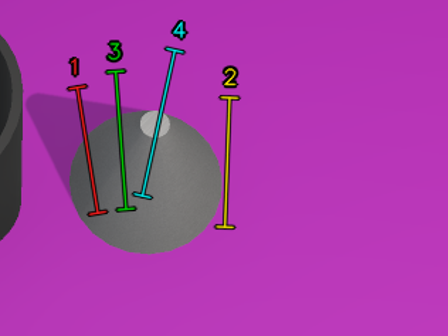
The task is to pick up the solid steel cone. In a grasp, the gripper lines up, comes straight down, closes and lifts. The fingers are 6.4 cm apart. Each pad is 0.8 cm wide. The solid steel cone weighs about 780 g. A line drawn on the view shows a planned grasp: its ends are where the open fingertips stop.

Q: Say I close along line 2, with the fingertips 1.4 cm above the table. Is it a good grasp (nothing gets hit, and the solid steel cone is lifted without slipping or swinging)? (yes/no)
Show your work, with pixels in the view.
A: Open fingertips: [224, 227] and [229, 97]
Way in: clear.
Between the pads: nothing. They close 0.3 cm to the side of it.
Answer: no
